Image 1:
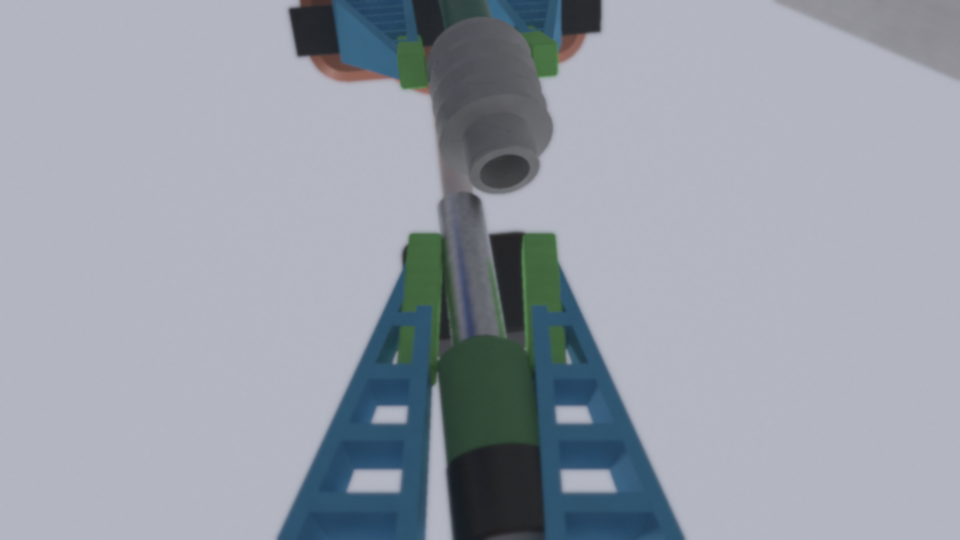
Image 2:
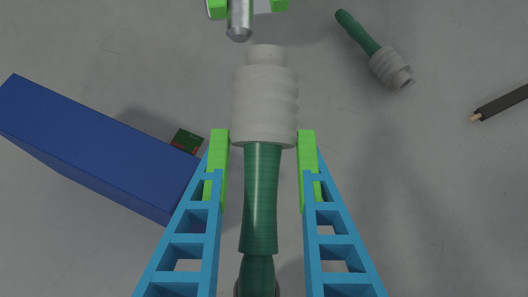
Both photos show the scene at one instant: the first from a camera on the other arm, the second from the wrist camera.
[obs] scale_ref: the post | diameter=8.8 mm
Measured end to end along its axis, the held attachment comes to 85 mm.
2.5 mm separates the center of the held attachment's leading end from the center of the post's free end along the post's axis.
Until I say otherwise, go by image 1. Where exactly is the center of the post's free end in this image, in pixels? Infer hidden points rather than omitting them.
(459, 202)
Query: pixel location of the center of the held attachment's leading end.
(504, 172)
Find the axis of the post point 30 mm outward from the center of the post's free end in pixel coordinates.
(444, 100)
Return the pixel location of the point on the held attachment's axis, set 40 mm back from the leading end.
(470, 33)
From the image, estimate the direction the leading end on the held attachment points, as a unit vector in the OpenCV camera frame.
[0.17, 0.84, -0.52]
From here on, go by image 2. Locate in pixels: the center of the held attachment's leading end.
(267, 52)
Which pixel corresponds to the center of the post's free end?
(239, 38)
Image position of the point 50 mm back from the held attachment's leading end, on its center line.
(260, 203)
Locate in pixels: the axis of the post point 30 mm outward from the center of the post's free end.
(237, 128)
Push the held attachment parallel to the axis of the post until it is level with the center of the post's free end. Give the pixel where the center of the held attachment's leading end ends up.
(267, 45)
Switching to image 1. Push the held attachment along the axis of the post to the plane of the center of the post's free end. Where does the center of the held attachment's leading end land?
(506, 181)
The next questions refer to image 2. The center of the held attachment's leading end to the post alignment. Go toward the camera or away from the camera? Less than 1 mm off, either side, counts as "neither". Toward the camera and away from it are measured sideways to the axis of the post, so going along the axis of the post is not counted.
Toward
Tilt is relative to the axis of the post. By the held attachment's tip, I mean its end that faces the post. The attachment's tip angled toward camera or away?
toward
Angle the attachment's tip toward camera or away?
away
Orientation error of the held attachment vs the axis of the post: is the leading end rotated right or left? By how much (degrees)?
Right, 2°
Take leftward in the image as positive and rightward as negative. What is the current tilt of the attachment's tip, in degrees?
-2°
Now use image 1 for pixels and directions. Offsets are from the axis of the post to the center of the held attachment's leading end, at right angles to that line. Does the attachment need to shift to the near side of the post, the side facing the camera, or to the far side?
far
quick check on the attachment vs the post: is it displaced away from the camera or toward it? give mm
toward the camera, 3.1 mm
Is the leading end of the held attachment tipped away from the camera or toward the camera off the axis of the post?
Away
